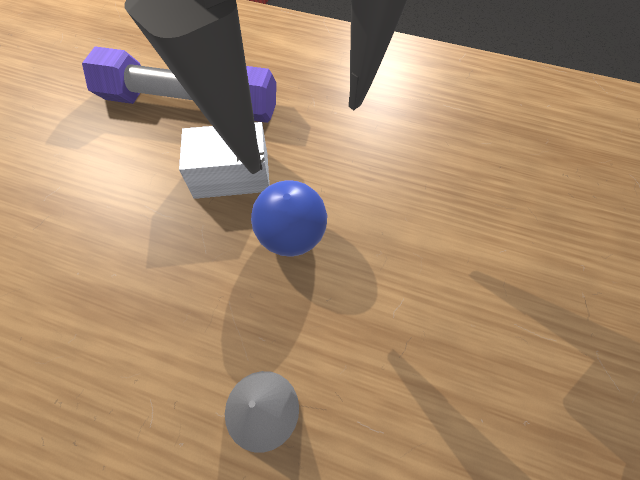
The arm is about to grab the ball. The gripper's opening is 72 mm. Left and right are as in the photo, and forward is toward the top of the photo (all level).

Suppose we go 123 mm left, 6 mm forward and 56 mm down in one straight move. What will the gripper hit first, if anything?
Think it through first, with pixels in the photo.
Path of the gripper's tip: [307, 136] to [143, 183]
Height above the table: 87 mm to 32 mm
After 122 mm, a finger hits the box at [197, 153].
Answer: The box
